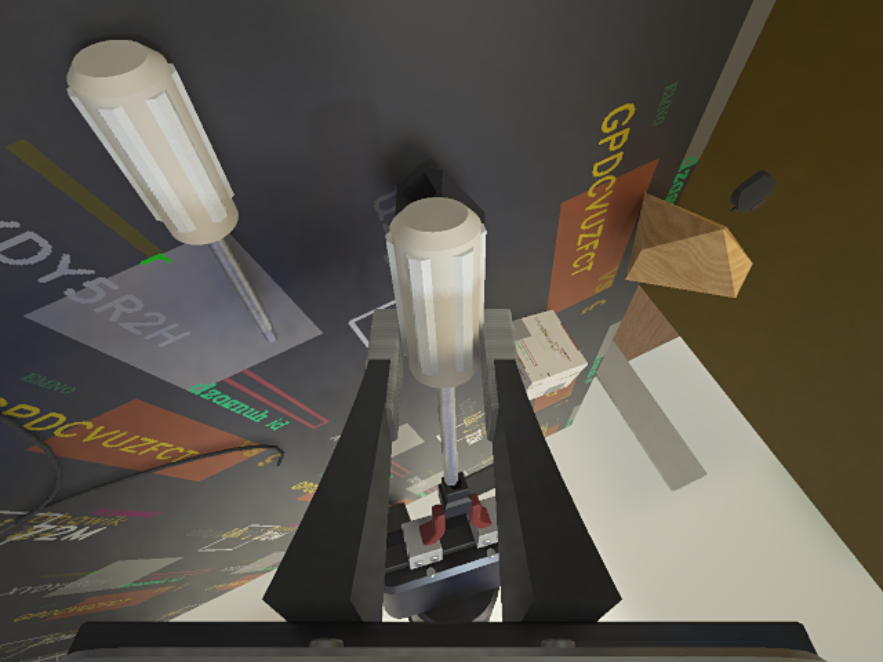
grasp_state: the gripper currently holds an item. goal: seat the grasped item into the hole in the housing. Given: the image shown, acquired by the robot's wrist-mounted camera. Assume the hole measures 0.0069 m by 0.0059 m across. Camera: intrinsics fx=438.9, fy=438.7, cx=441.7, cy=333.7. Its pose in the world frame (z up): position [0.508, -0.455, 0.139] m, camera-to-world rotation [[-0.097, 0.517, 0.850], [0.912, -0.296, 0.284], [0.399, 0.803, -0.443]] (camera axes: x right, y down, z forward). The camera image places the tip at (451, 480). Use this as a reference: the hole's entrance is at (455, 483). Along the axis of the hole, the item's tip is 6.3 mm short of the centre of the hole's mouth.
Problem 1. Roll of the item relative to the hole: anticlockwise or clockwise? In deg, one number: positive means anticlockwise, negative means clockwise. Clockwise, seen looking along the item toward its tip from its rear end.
-16
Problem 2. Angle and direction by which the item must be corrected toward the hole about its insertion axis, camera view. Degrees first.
16° counterclockwise
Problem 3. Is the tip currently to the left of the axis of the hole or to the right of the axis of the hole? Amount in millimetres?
1.9 mm left
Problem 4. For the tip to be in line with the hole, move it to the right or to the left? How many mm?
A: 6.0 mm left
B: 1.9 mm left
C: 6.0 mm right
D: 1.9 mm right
D
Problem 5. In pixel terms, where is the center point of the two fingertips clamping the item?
(442, 327)
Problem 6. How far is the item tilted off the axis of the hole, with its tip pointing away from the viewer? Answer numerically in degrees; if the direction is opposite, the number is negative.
-1
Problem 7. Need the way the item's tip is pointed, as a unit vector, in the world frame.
[0.96, 0.03, 0.27]
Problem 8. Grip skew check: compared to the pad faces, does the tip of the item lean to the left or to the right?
Right
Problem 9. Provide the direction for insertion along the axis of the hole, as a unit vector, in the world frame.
[0.97, 0.00, 0.24]
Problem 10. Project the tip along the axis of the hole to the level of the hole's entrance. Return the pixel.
(450, 486)
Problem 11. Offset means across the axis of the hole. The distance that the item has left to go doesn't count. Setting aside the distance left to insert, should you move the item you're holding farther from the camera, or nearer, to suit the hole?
Farther
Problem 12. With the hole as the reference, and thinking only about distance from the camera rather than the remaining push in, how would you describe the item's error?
Closer to the camera than the target
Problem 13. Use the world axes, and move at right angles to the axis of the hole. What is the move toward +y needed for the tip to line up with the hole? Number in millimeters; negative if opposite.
2.5
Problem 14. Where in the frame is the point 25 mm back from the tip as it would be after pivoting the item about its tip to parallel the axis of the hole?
(452, 452)
